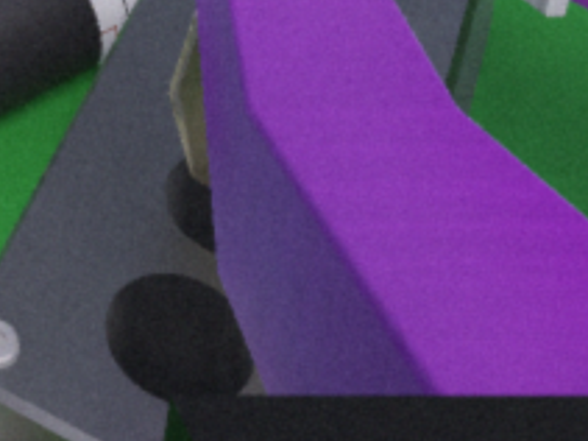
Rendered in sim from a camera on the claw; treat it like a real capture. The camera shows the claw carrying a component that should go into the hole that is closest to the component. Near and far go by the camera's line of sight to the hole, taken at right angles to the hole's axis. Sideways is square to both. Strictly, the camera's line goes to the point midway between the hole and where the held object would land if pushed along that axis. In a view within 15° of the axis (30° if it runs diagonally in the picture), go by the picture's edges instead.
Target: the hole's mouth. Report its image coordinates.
(232, 201)
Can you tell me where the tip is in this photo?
(204, 173)
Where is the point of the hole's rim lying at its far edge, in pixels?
(232, 150)
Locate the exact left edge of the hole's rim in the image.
(163, 190)
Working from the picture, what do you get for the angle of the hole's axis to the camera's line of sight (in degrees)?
37
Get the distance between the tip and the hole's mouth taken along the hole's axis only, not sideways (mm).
2
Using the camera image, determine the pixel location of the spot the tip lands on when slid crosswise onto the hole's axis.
(232, 191)
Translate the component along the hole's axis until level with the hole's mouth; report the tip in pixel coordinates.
(204, 183)
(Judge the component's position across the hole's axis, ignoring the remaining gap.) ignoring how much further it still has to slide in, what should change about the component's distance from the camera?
make it closer
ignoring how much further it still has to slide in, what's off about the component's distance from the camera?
it's too far
